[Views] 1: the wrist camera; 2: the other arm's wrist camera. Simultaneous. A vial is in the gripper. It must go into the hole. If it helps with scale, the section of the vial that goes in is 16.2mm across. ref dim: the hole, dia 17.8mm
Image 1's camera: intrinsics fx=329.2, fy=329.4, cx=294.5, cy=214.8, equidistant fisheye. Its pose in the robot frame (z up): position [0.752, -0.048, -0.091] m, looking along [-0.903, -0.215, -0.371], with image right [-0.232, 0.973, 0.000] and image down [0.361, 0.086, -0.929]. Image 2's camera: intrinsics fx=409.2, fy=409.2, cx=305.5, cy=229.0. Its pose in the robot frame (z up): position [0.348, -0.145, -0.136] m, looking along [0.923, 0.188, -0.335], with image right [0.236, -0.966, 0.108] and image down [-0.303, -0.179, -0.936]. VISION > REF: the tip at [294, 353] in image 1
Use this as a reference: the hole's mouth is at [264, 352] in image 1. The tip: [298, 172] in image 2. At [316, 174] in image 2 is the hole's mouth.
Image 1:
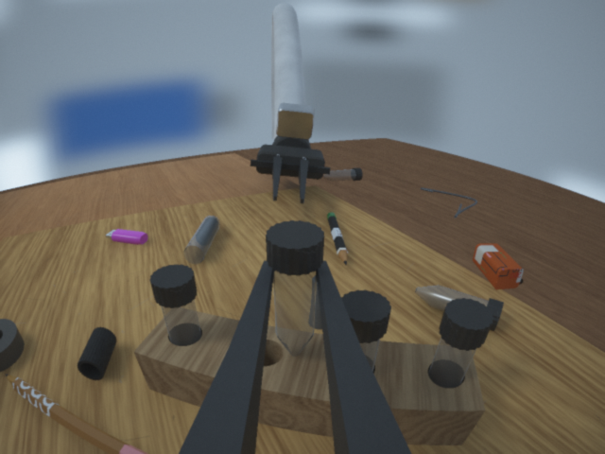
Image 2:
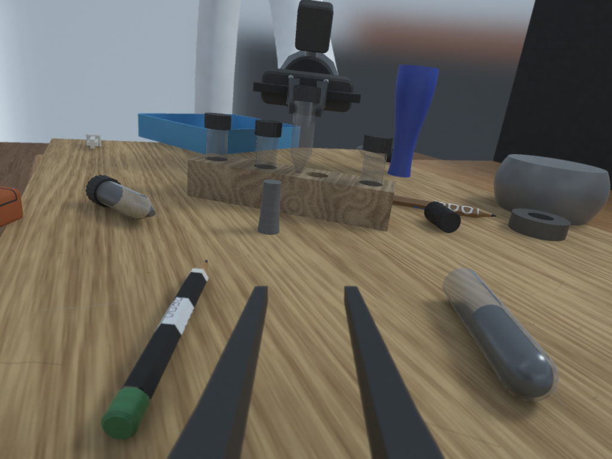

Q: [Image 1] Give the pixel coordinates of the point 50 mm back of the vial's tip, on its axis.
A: [295, 263]

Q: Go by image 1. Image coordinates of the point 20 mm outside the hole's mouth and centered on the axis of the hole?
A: [261, 319]

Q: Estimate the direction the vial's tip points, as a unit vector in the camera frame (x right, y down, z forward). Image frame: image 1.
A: [0.00, 0.90, 0.43]

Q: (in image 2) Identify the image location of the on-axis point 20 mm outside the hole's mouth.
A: [320, 148]

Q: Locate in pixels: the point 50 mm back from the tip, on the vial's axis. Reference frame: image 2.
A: [305, 104]

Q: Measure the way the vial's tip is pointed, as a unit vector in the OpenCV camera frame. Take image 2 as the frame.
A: [-0.11, 0.96, 0.27]

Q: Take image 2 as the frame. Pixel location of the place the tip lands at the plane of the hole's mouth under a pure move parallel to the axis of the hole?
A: [298, 172]

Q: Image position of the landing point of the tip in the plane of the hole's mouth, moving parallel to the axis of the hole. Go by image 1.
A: [294, 353]

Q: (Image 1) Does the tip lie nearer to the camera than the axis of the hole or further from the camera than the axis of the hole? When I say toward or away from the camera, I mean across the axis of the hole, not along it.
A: Nearer

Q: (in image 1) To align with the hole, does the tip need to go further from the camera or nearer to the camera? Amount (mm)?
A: Further, 1 mm

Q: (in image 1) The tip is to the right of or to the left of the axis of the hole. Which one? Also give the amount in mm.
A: Right, 14 mm

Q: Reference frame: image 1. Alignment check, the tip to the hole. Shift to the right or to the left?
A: Left

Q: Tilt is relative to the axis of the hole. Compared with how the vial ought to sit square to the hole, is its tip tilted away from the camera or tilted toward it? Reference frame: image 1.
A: Away from the camera

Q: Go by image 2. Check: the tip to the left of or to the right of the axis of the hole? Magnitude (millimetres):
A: Left, 14 mm
